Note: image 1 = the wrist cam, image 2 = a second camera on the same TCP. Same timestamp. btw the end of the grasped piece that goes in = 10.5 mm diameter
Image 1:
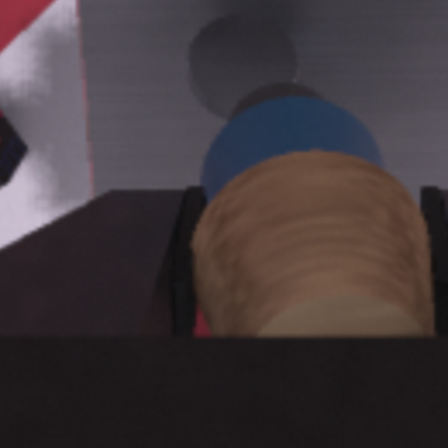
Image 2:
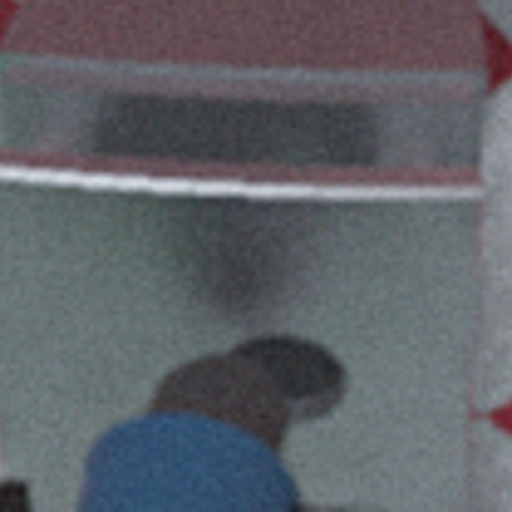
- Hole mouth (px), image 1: [241, 68]
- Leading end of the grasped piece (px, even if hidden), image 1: [279, 123]
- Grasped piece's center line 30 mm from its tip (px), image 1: [314, 279]
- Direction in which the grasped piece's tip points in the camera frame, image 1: [-0.11, -0.45, 0.89]
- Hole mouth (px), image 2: [281, 381]
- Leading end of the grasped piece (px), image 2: [229, 387]
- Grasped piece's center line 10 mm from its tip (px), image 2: [201, 465]
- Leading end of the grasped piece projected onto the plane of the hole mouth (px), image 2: [235, 346]
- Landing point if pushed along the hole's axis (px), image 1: [280, 105]

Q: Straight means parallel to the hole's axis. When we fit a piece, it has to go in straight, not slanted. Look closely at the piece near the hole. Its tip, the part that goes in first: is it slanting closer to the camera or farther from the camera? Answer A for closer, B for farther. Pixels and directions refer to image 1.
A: A

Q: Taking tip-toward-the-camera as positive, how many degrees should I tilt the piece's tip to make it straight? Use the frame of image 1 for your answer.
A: -3 degrees

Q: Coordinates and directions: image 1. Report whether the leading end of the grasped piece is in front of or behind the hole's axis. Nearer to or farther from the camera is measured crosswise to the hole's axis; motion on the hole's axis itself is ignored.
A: Behind

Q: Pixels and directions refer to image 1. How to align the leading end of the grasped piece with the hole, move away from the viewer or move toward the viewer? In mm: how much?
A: Toward, 3.2 mm

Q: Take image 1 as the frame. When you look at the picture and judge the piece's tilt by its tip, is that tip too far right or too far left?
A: The tip is too far left.

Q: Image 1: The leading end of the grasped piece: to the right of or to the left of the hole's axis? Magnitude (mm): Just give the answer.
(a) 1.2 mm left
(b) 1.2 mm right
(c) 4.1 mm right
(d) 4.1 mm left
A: c

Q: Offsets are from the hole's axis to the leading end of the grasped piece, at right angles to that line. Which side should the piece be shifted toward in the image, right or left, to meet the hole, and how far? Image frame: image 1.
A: Left, 4.1 mm

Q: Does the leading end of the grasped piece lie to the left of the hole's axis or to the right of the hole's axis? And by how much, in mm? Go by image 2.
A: Left, 4.0 mm
